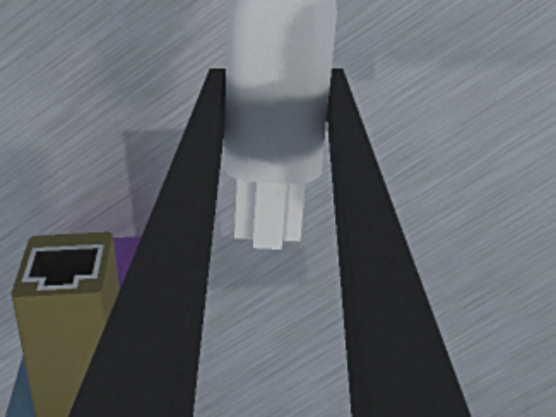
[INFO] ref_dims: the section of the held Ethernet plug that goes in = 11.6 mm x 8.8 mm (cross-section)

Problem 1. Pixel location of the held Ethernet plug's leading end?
(267, 227)
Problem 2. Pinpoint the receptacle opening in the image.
(63, 262)
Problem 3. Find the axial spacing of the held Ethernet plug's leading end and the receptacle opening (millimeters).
12
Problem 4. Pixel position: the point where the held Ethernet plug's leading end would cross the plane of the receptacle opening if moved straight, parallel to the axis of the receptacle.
(269, 280)
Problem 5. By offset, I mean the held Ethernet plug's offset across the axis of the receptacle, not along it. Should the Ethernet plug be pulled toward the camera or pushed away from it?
pushed
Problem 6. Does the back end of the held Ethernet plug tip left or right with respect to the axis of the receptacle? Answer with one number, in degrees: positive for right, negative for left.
4.7
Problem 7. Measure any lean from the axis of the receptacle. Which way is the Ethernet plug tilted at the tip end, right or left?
Left
